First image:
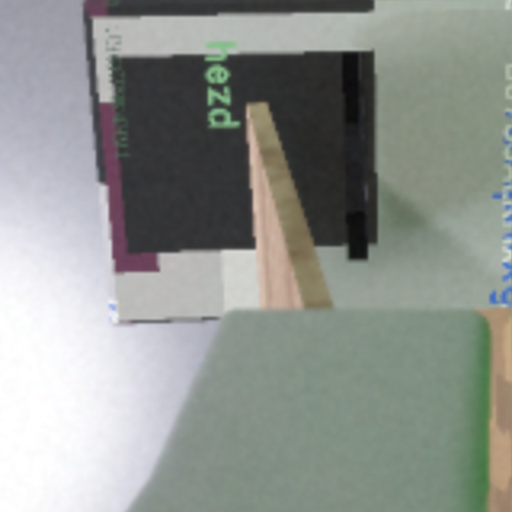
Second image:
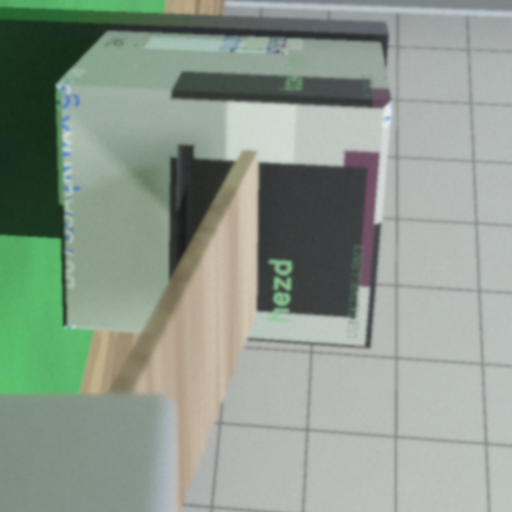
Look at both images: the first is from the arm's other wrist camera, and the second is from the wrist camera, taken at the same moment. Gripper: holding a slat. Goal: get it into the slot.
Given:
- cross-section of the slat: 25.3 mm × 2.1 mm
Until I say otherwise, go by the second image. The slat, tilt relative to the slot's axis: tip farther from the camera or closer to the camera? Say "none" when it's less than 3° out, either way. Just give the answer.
Closer

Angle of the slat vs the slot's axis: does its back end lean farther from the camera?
Yes

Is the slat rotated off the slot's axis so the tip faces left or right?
Right

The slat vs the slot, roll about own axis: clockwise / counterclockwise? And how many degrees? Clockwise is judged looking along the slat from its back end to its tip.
1° counterclockwise

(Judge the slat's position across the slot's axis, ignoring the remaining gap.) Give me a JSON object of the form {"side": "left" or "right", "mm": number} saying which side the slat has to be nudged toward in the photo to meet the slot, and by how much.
{"side": "left", "mm": 9}

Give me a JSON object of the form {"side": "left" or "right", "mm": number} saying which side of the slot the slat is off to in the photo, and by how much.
{"side": "right", "mm": 9}

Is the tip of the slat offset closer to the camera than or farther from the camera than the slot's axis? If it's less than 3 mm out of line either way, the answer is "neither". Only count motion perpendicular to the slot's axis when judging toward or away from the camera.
Closer
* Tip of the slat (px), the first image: (263, 215)
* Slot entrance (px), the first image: (355, 158)
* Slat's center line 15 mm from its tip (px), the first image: (277, 269)
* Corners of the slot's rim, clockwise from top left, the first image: (342, 51), (364, 51), (368, 260), (347, 260)
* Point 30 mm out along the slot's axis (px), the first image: (363, 287)
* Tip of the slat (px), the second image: (249, 234)
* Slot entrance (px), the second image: (184, 227)
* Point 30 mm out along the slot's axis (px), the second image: (154, 315)
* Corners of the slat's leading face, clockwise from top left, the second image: (242, 148), (258, 150), (256, 313), (241, 312)
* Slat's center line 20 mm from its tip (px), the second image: (217, 304)
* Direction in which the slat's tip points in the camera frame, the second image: [0.24, -0.42, 0.87]
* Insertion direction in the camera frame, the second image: [0.12, -0.35, 0.93]
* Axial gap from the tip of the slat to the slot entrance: 8 mm
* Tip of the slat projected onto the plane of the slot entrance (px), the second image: (253, 214)
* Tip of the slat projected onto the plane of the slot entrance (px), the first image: (266, 184)
